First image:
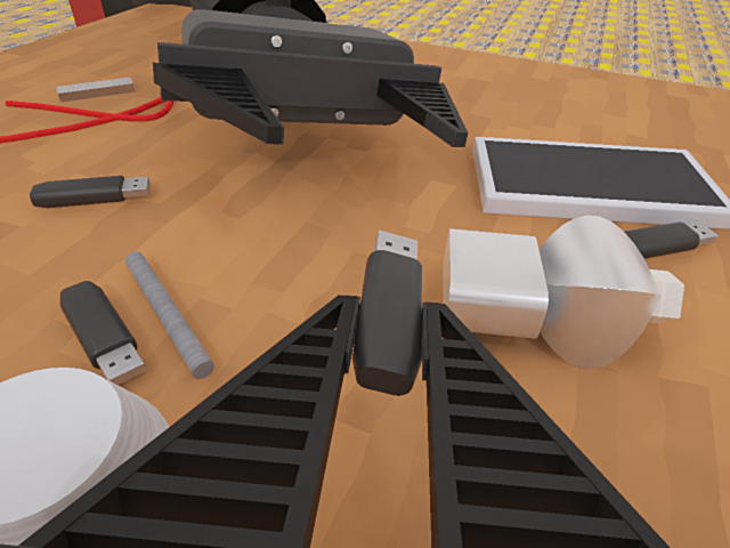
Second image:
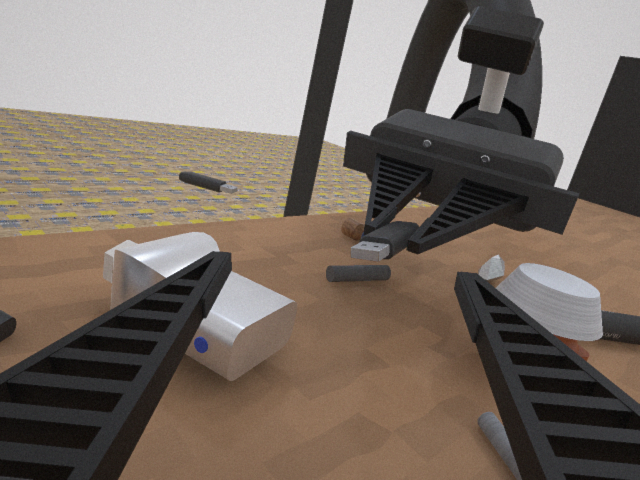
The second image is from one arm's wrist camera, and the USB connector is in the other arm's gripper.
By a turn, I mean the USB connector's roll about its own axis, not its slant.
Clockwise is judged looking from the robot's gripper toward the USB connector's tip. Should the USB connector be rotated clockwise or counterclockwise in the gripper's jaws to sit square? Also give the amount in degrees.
Counterclockwise, 13 degrees
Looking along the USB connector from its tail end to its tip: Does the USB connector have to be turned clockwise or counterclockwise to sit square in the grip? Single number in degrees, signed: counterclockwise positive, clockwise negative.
+13
